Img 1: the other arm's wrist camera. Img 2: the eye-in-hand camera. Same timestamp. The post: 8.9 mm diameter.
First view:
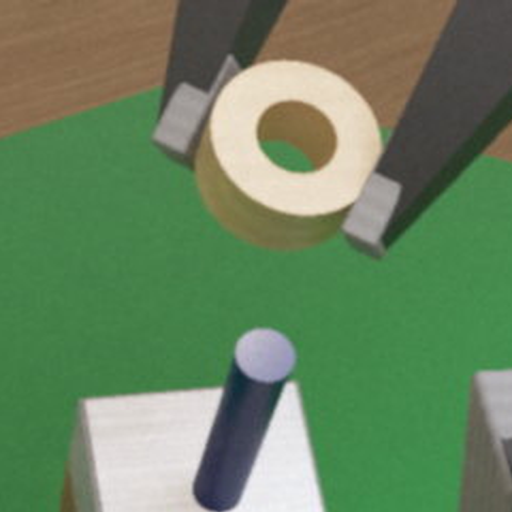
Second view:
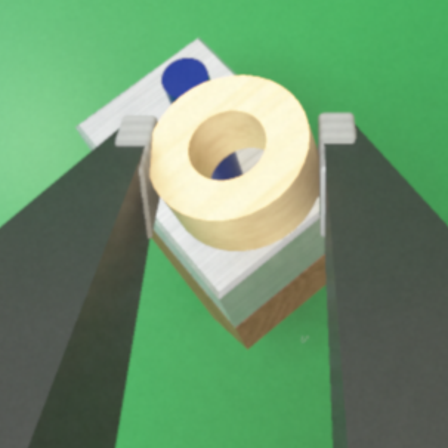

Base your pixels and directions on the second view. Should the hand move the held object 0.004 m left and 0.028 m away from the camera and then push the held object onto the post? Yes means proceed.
No. Tilt the held object's back end 5° right and 4° toward the camera, pivoting on its leading end. Then make that move, and guide it straight on.
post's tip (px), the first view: (265, 355)
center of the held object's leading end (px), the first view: (276, 176)
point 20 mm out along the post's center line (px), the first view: (291, 283)
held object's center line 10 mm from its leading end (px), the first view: (293, 142)
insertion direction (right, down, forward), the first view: [-0.10, 0.42, 0.90]
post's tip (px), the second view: (184, 77)
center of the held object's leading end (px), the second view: (246, 180)
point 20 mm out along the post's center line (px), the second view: (158, 10)
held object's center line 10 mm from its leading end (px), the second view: (229, 150)
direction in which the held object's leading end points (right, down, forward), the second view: [0.22, 0.47, 0.85]
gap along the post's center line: 0.006 m
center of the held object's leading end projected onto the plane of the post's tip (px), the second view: (251, 195)
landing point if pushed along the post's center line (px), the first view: (269, 198)
